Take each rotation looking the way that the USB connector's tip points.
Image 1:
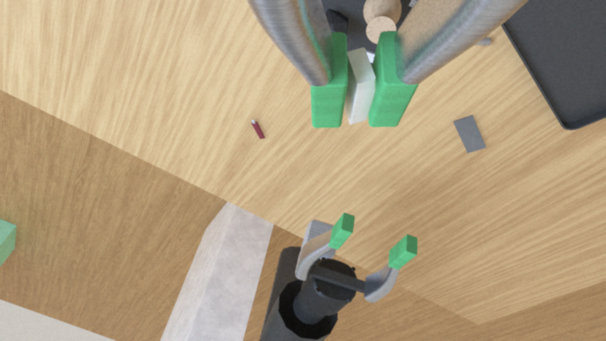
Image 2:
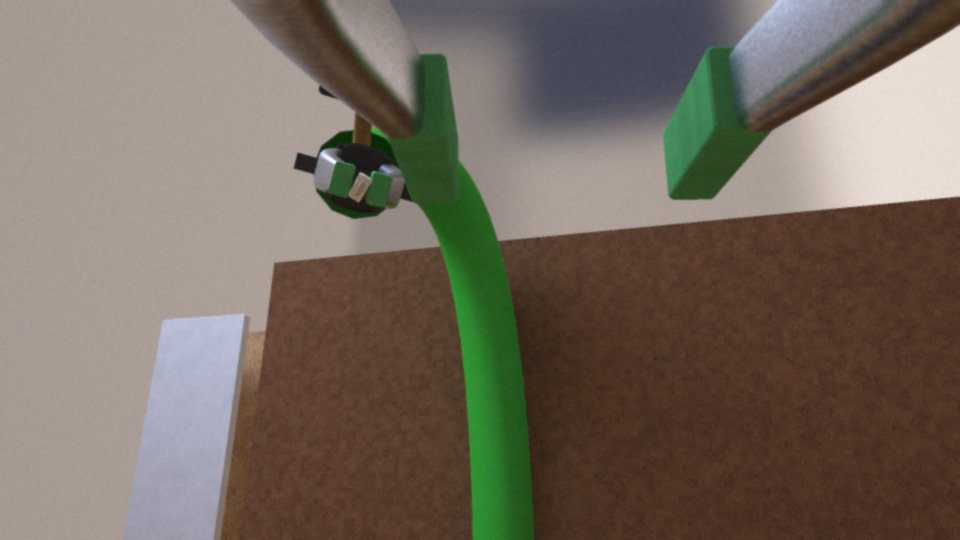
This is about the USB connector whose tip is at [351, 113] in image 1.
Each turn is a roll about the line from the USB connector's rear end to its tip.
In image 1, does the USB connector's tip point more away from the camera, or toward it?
Away
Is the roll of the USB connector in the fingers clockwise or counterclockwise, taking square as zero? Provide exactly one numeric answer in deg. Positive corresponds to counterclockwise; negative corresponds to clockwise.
15.6
